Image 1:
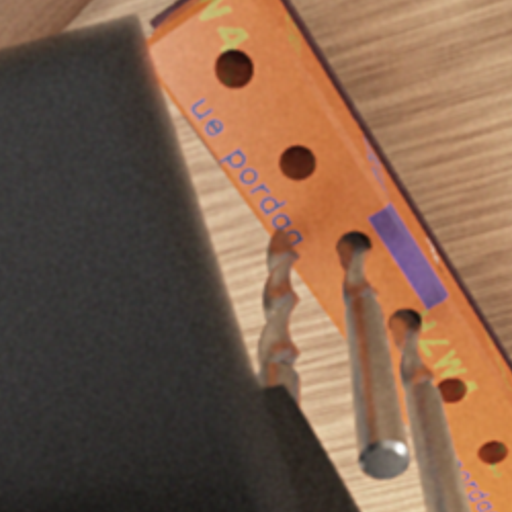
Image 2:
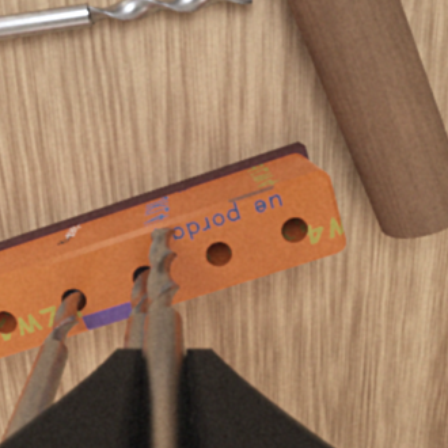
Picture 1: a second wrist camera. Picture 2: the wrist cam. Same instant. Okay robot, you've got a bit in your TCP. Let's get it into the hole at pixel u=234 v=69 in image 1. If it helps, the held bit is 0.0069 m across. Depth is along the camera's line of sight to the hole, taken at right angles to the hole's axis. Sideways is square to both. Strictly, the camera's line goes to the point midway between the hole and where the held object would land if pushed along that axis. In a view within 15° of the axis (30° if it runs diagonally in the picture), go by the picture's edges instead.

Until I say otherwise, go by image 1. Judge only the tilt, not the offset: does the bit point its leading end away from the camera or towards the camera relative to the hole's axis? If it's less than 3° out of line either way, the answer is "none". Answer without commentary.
none

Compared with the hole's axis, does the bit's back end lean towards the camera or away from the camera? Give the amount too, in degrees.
0°

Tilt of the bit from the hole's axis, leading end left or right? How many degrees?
0°

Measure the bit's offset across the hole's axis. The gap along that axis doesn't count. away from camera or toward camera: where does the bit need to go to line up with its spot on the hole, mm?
toward camera, 32.8 mm

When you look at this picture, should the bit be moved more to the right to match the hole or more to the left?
left

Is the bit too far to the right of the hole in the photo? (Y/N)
Y

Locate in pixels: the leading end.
[283, 242]

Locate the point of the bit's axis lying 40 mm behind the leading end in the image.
[279, 349]

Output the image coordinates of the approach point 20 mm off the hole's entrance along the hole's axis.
[224, 97]

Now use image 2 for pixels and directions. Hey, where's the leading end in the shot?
[163, 233]

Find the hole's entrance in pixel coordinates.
[294, 230]

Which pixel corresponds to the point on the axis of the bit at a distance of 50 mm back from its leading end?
[163, 327]

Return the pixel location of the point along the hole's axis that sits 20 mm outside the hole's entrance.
[315, 257]

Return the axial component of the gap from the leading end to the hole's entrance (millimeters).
1.2 mm

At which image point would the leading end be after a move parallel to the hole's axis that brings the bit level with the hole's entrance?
[163, 231]

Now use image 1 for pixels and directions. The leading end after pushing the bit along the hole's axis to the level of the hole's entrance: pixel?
[284, 239]

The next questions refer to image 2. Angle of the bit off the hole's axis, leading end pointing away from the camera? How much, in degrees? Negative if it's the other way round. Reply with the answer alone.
0
